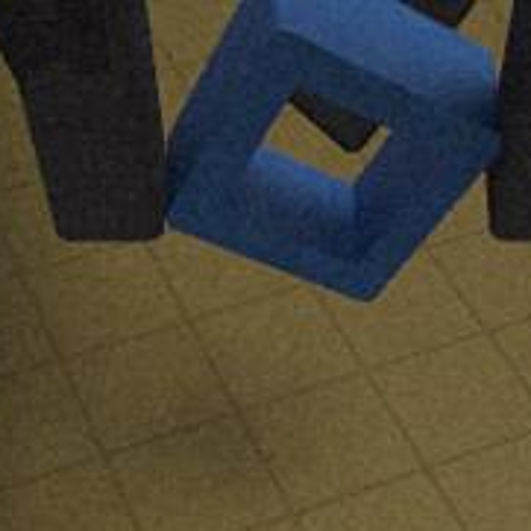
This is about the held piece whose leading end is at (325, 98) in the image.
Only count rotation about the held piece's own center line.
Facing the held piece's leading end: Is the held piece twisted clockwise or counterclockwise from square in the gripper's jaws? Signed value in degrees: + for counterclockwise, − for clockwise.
+29
